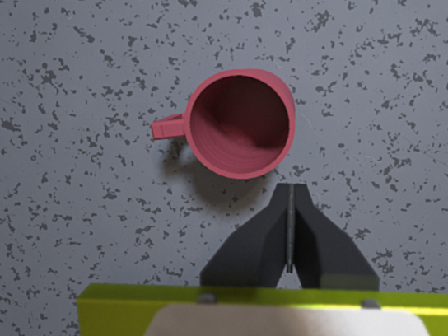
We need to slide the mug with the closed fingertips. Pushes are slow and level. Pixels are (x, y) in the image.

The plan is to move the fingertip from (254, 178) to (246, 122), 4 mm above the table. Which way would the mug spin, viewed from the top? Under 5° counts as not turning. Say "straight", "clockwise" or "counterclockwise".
straight
